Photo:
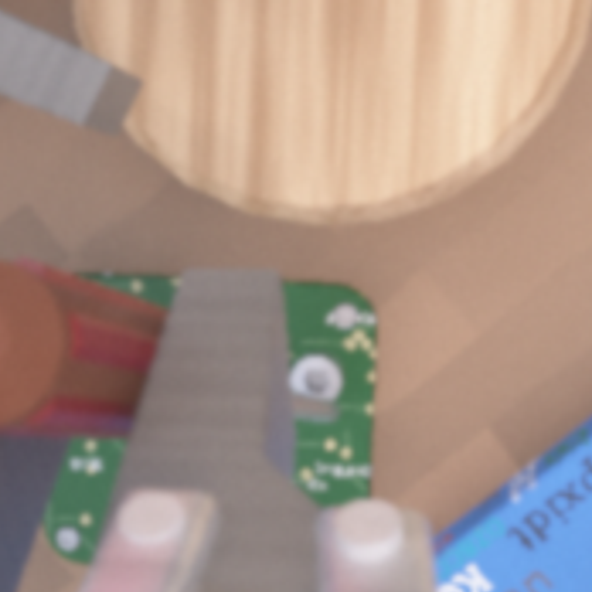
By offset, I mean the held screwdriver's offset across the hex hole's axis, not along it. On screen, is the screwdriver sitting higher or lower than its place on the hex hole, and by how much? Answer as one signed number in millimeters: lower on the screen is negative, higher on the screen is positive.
-4 mm

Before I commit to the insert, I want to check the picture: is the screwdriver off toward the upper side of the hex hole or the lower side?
It's off toward the lower side in the picture.

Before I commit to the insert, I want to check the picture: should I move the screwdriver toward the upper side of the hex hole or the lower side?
Move it toward the upper side in the picture.

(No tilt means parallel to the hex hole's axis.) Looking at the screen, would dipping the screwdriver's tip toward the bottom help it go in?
No

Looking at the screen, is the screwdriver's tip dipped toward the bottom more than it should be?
Yes

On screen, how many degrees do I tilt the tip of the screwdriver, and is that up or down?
15°, up

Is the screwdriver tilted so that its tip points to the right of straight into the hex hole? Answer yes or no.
yes

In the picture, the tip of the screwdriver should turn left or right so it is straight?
left

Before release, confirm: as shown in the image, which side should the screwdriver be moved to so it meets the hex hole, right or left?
Left

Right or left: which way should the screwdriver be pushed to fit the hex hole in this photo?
It should be pushed to the left.
